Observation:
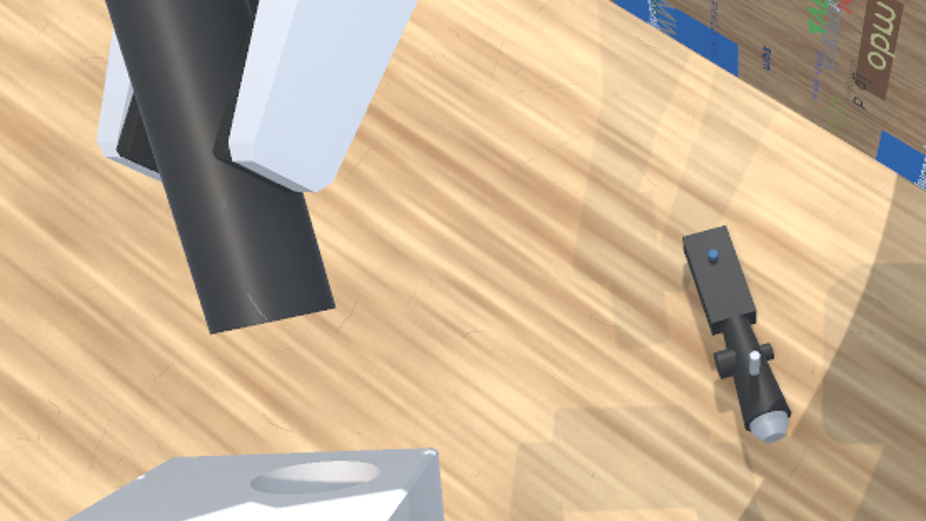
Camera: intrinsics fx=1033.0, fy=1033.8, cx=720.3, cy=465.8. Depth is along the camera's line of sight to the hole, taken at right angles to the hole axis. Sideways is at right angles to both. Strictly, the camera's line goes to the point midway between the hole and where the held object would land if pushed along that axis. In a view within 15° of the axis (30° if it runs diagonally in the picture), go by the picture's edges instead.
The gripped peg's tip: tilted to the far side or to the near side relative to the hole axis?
near side
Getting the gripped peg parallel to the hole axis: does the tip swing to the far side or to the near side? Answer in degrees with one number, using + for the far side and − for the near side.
6
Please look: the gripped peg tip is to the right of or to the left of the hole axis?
left
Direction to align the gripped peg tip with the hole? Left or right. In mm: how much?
right, 2.0 mm
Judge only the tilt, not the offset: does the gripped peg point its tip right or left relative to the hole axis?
right
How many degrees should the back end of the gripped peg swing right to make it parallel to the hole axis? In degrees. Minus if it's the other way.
9
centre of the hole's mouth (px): [316, 476]
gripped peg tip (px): [274, 321]
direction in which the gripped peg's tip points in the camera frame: [0.20, 0.95, 0.22]
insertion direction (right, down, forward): [0.02, 0.97, 0.26]
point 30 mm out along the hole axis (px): [278, 166]
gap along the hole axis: 15.8 mm
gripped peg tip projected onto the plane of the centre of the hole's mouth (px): [294, 478]
